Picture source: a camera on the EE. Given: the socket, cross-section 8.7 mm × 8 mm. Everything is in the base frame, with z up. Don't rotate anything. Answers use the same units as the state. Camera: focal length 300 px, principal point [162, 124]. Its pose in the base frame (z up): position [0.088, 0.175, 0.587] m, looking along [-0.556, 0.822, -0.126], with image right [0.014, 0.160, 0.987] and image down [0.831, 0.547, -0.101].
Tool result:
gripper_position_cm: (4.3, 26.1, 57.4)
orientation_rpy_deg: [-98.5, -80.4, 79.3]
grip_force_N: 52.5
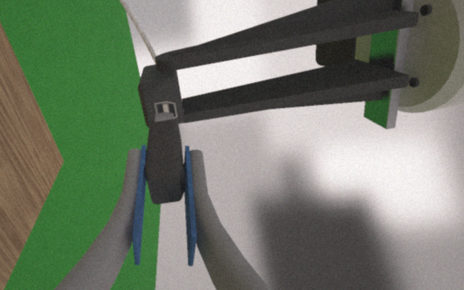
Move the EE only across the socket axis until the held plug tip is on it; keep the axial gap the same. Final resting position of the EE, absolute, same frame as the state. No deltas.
(4.3, 26.1, 57.4)
